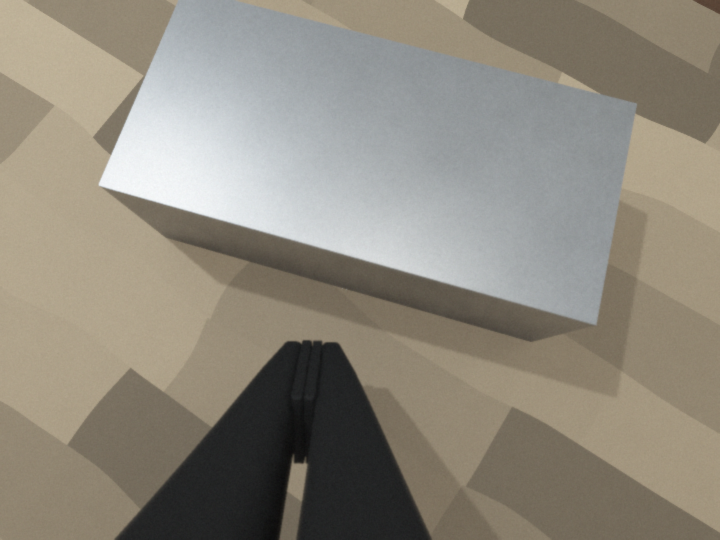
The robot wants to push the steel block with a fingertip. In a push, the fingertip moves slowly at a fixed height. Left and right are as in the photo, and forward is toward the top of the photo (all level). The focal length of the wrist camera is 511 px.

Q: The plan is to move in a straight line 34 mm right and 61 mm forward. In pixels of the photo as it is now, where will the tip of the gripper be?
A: [449, 130]

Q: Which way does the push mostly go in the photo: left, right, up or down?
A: up

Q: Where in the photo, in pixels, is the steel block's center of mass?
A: [371, 179]

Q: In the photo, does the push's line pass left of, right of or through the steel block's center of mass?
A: Right of it

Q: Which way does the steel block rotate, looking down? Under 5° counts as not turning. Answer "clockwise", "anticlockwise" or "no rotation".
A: anticlockwise
